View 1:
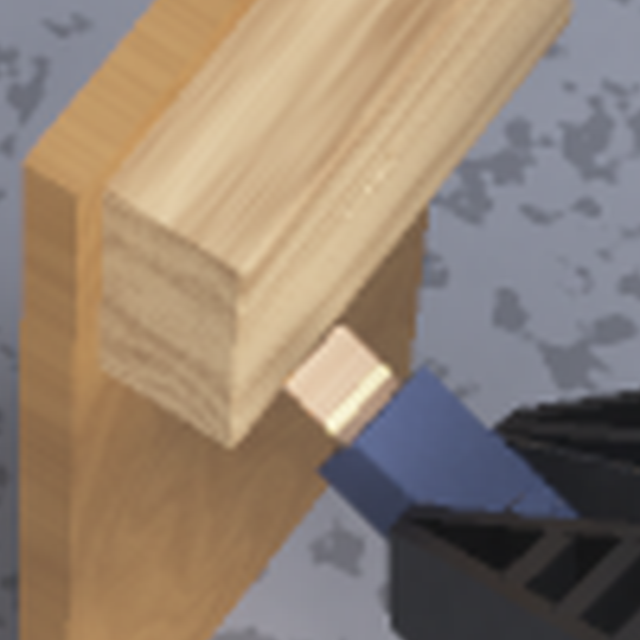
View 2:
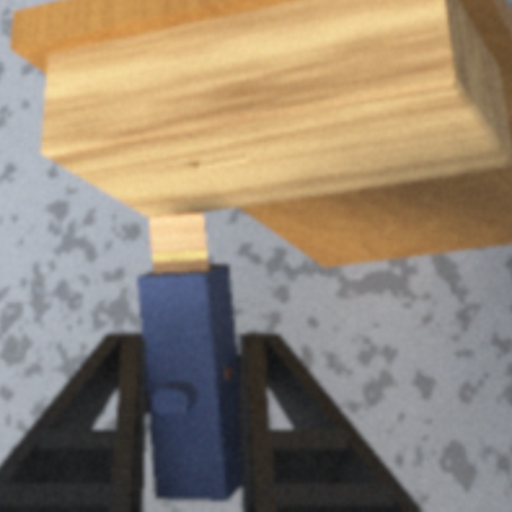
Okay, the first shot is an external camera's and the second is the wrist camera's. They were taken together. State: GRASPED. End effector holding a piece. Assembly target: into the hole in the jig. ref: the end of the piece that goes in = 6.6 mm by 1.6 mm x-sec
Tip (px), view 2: (178, 214)
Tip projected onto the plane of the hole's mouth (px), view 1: (289, 346)
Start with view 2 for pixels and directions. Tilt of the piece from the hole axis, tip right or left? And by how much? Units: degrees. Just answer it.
Left, 5 deg
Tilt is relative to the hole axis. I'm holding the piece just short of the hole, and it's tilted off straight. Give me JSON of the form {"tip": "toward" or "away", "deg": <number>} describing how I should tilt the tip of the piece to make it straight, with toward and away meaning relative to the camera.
{"tip": "away", "deg": 21}
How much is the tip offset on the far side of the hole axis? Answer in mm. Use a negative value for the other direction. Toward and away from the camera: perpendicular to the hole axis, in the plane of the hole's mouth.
12.7
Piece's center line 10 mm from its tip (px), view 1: (412, 459)
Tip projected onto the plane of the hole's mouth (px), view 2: (178, 201)
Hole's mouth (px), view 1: (371, 180)
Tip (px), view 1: (308, 357)
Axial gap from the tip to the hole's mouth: 1.6 mm
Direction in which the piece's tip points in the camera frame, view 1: [-0.71, -0.70, -0.12]
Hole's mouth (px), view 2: (217, 162)
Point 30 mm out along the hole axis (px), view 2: (221, 493)
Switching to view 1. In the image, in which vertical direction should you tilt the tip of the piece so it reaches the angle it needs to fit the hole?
Down
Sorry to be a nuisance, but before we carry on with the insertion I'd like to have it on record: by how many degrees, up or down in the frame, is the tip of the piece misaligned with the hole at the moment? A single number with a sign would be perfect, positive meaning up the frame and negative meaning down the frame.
+13°
